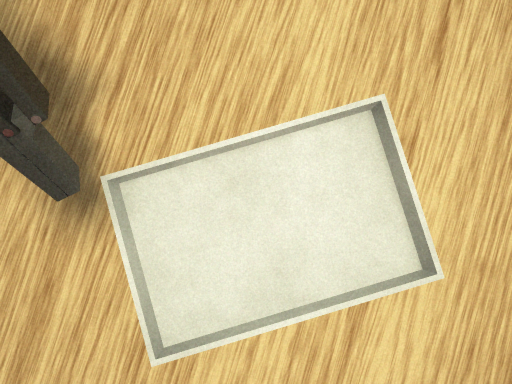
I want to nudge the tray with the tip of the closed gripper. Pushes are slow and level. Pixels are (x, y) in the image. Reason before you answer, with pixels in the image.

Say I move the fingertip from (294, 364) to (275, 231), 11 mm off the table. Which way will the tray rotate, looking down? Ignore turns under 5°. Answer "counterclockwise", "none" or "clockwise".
Center of mass: (269, 226)
Looking along the push, its line passes 3 mm right of the center of mass.
That leaves almost no lever to turn it.
Answer: none
